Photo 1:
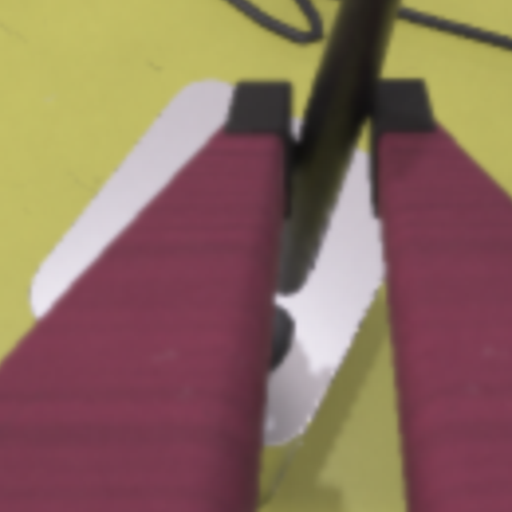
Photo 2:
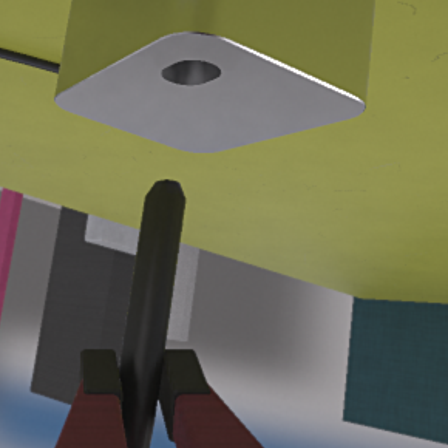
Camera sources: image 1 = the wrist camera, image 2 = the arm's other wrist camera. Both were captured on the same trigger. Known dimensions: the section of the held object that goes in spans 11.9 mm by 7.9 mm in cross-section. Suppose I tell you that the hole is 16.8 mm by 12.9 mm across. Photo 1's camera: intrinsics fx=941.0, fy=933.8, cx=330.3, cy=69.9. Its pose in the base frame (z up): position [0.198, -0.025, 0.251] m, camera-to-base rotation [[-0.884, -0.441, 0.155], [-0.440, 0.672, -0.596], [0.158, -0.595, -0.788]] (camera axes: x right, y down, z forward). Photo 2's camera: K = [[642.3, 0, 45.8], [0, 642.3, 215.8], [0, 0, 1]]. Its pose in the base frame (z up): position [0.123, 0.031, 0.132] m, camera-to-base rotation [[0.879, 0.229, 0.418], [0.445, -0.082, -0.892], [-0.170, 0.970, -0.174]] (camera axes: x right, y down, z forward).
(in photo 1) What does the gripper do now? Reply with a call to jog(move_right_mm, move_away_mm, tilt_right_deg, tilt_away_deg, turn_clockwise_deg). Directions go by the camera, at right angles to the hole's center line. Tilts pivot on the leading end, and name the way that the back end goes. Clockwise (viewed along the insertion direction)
jog(-1.6, -1.1, 0, 0, 0)
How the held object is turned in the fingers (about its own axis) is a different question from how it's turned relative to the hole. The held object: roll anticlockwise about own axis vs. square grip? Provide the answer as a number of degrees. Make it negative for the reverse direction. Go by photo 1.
-27
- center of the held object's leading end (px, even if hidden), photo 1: (287, 276)
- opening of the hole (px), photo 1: (261, 338)
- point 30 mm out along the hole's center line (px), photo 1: (277, 278)
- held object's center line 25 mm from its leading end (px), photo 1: (306, 212)
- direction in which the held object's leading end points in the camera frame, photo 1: [-0.16, 0.59, 0.79]
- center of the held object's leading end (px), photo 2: (167, 182)
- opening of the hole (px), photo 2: (190, 73)
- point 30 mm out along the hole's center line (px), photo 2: (174, 184)
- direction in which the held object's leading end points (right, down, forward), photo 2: [0.17, -0.97, 0.18]
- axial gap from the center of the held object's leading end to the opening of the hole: 29.7 mm
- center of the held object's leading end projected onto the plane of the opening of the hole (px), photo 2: (183, 73)
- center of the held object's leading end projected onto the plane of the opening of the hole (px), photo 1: (270, 335)
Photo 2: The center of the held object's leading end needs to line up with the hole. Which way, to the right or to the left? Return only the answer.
right
